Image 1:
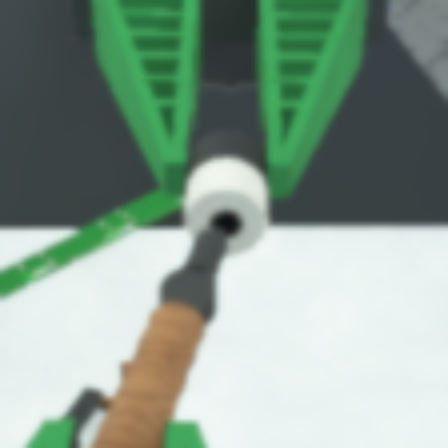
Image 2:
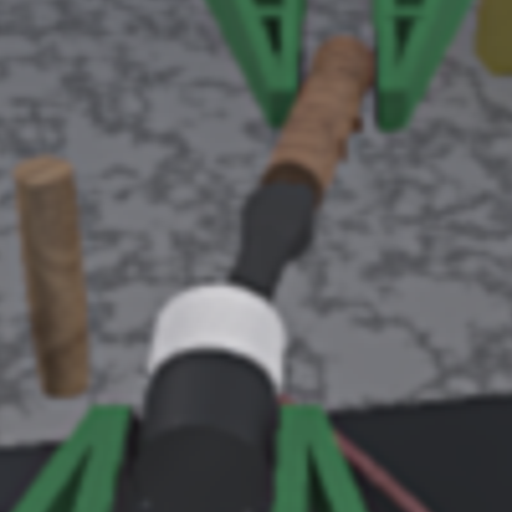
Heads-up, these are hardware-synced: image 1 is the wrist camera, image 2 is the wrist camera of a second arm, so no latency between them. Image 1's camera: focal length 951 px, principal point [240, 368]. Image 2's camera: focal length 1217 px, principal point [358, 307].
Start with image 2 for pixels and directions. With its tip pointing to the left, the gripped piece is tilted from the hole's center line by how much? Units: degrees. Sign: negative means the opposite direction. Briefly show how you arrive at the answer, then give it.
Tip at [243, 303]
50 mm back along its center line: [317, 132]
If it were straight, that would be at [261, 128]
The difference has a component of 55.3 px to the right
At about 5.63 px/mm, that's 55.3 / 5.63 = 9.8 mm
Its back end leans asin(9.8 / 50) = 11° that way, so its tip points to the left
Final answer: 11
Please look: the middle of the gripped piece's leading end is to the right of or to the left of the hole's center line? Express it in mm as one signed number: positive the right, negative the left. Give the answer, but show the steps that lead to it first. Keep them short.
Tip at [243, 303], hole at [220, 334]
Gap along the axis ≈ 7.0 mm
Pushed straight in, it lands at [240, 334]
Its miss has a component of 20.4 px to the right
Scale that way ≈ 7.1 px/mm
Offset = 20.4 / 7.1 = 2.9 mm
Final answer: 2.9
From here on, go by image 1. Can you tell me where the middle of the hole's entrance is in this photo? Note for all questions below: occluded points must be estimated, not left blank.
[226, 224]
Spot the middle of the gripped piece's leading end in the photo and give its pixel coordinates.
[212, 241]
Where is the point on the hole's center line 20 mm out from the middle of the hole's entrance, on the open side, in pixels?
[225, 276]
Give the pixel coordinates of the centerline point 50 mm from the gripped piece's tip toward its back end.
[149, 394]
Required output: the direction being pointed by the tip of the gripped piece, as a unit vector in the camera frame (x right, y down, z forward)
[0.20, -0.63, 0.75]
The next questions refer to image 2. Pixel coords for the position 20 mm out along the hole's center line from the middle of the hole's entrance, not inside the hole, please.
[230, 250]
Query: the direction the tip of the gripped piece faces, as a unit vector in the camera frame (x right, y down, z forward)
[-0.19, 0.61, -0.77]
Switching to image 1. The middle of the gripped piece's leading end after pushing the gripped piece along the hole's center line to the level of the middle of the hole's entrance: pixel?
[212, 224]
